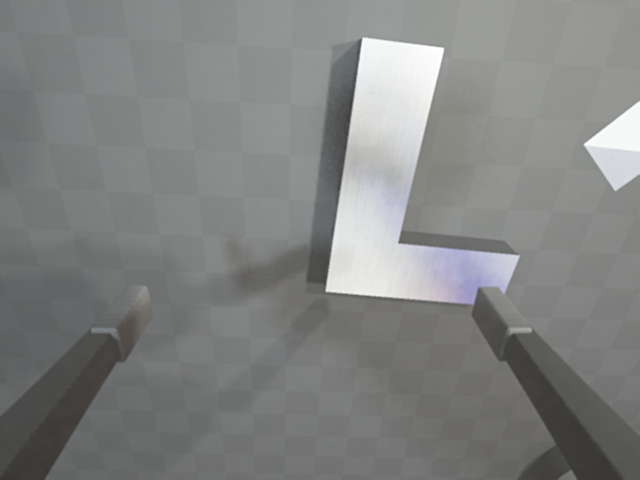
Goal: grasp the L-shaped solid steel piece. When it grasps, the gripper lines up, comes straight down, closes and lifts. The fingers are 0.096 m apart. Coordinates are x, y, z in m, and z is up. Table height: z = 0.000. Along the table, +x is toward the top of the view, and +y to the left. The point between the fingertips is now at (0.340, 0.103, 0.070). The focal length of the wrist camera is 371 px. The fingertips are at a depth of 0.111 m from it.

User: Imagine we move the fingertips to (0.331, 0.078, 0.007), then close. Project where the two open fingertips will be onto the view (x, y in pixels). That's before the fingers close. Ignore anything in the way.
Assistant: (264, 235) and (472, 235)

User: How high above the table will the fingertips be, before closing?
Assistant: 0.007 m

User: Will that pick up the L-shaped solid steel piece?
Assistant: No
